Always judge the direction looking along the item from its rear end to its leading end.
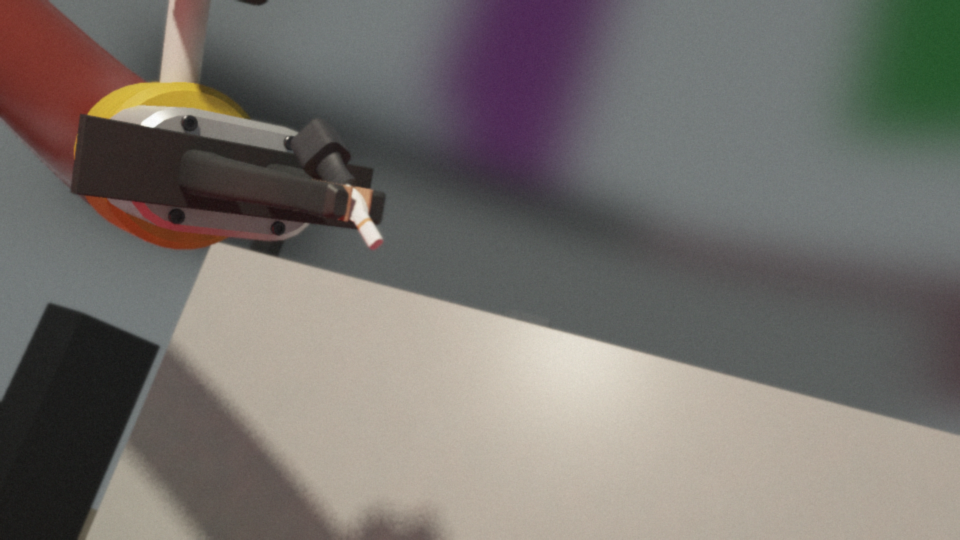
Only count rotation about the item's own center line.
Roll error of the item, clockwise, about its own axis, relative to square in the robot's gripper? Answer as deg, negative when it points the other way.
-26
